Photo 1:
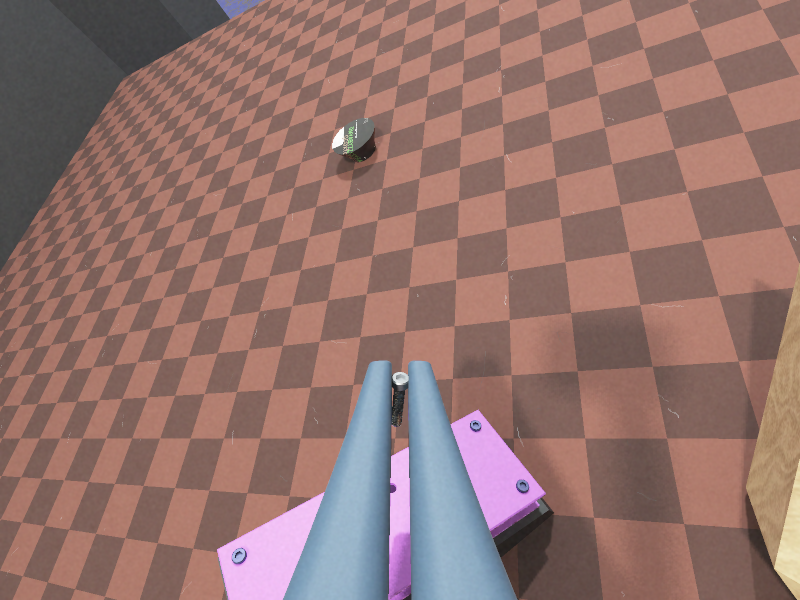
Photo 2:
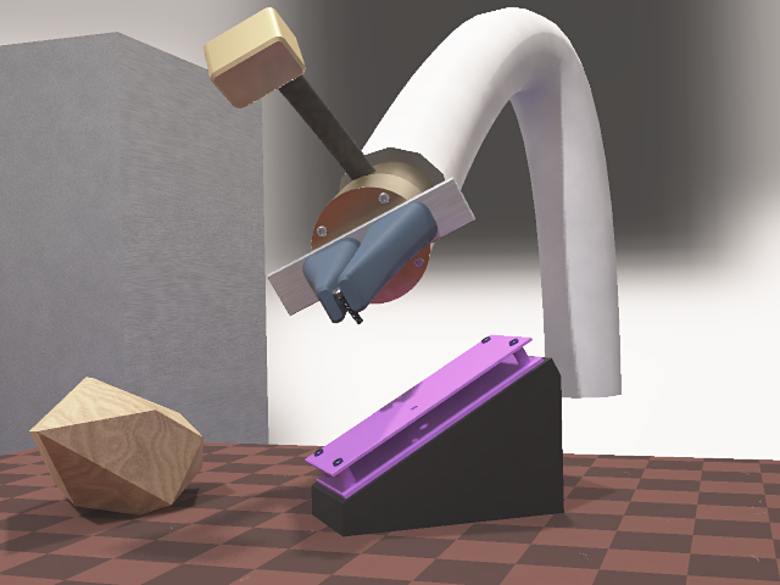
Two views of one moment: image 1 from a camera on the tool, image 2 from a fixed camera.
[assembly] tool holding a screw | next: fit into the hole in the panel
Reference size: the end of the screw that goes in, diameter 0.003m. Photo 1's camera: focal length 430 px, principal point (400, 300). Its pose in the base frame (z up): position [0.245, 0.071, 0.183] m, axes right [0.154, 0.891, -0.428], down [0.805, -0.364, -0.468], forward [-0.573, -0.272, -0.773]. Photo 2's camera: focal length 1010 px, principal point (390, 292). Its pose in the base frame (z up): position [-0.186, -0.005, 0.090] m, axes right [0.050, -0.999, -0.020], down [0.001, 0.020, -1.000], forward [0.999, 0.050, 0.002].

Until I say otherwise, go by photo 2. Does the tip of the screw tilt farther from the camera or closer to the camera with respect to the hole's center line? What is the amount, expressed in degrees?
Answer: 9 degrees farther
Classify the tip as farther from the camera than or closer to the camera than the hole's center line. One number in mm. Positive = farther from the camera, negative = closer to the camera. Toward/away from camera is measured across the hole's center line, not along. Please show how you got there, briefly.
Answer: Photo 2: tip at (360, 322), hole at (413, 407)
Photo 1: tip at (396, 422), hole at (391, 487)
Let g be the gap along the axis, d the offset away from photo 2's camera, and s the offset to the right in photo 2
s ≈ -1.7 mm
In photo 2 it looks 38.9 mm out along the axis: 0.96 g + 0.28 d = 38.9
In photo 1 it looks 15.9 mm out along the axis: 0.4 g - 0.9 d - 0.18 s = 15.9
Solving: g = 40.3 mm, d = 0.6 mm
=> 0.6
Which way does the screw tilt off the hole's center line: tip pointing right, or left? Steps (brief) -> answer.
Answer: Tip at (360, 322)
10 mm back along its center line: (345, 302)
If it were straight, that would be at (347, 300)
The difference has a component of 3.0 px left
At about 2.59 px/mm, that's 3.0 / 2.59 = 1.2 mm
Its back end leans asin(1.2 / 10) = 7° that way, so its tip points right
=> right
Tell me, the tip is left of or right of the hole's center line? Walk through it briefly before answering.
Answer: Tip at (360, 322), hole at (413, 407)
Gap along the axis ≈ 40.4 mm
Pushed straight in, it lands at (409, 409)
Its miss has a component of 4.4 px left
Scale that way ≈ 2.53 px/mm
Offset = 4.4 / 2.53 = 1.7 mm
=> left
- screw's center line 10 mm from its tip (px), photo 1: (398, 395)
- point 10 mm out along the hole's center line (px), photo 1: (391, 474)
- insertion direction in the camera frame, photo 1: [0.00, 0.73, 0.68]
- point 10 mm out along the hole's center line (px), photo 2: (401, 386)
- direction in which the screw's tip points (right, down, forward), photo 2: [0.55, 0.77, 0.33]
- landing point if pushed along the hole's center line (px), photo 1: (396, 487)
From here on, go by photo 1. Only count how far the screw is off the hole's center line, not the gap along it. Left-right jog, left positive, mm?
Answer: 1.8 mm
